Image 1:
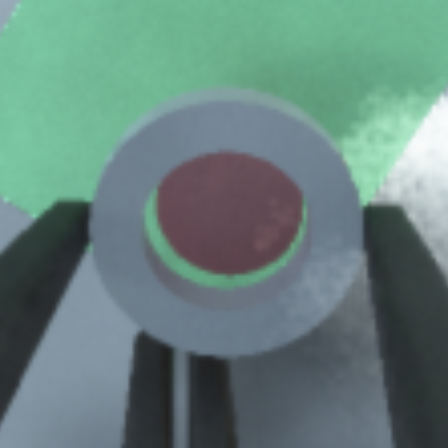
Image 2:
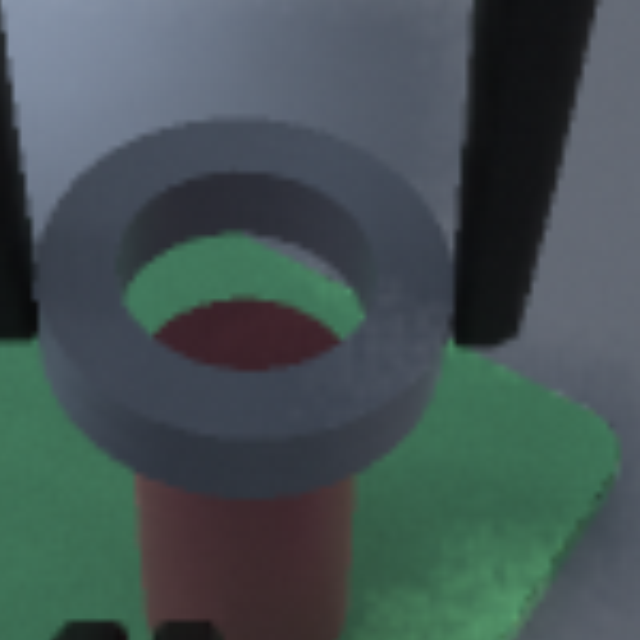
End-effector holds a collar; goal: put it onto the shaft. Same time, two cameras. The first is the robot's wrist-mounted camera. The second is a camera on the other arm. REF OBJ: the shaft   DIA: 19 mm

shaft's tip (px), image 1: x=229, y=207
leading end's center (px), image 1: x=225, y=213
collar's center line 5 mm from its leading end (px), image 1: x=226, y=226
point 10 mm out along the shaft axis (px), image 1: x=226, y=231
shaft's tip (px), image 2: x=243, y=386
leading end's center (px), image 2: x=241, y=328
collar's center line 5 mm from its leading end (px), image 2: x=245, y=288
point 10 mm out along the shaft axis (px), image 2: x=243, y=306
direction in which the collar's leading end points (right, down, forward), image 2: [-0.06, 0.73, 0.68]
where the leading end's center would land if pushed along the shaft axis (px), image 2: x=242, y=376
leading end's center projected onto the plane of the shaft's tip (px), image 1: x=227, y=199
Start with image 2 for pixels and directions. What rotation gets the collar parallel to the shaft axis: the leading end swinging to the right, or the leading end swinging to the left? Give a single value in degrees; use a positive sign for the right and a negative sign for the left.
3.3
